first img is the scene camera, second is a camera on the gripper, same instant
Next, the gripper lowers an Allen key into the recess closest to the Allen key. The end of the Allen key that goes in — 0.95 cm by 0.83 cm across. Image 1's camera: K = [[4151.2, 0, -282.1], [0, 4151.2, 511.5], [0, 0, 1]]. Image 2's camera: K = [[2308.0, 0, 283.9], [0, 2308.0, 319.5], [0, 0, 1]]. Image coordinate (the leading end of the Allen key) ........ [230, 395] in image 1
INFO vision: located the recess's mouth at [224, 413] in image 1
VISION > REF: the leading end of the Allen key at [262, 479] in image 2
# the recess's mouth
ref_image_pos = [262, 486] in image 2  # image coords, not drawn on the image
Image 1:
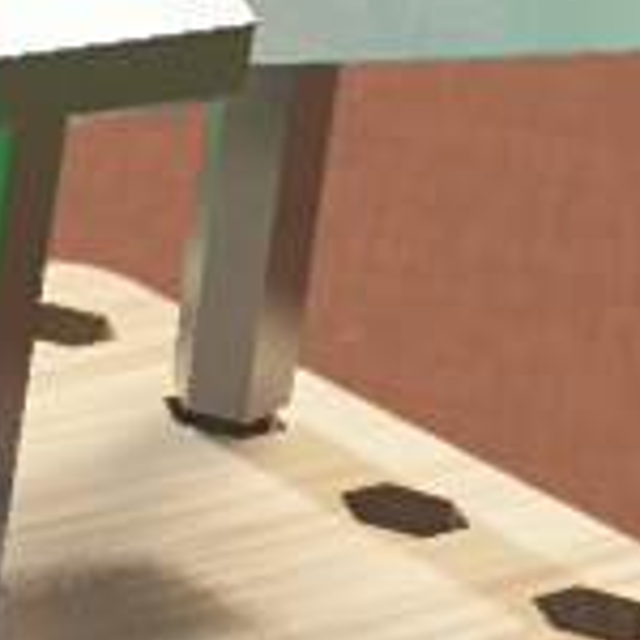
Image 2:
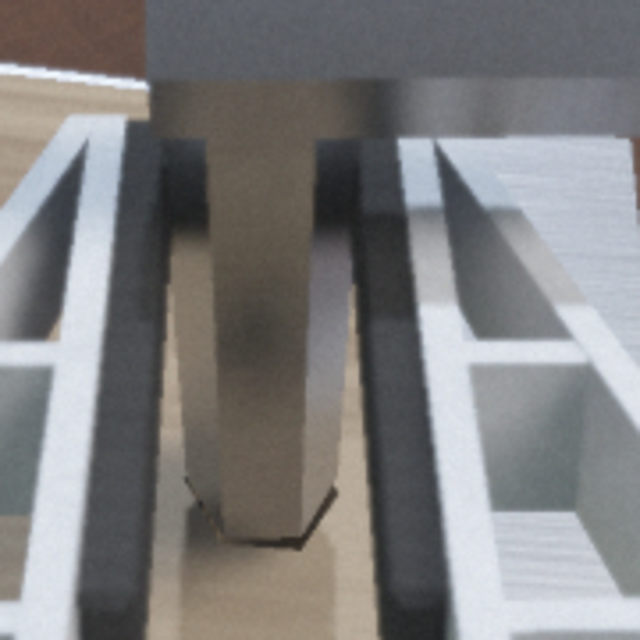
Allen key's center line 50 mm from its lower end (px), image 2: [260, 38]
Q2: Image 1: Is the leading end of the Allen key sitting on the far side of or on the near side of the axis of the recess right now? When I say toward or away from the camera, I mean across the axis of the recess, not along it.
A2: near side
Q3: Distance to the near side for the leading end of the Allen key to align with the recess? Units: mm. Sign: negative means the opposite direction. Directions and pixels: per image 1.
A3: -0.6
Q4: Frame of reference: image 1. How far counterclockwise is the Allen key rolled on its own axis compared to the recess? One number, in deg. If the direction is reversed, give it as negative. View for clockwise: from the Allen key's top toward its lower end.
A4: 1
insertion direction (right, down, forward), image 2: [-0.18, 0.55, 0.82]
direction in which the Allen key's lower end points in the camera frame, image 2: [-0.01, 0.45, 0.89]
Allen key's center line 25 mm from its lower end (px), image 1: [268, 111]
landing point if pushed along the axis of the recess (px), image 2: [257, 493]
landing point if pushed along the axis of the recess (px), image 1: [226, 416]
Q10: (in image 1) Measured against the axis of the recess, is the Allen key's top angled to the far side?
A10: no
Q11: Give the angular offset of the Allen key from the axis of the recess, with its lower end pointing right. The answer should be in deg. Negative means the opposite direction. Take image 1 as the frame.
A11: 2
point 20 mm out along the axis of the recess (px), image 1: [266, 168]
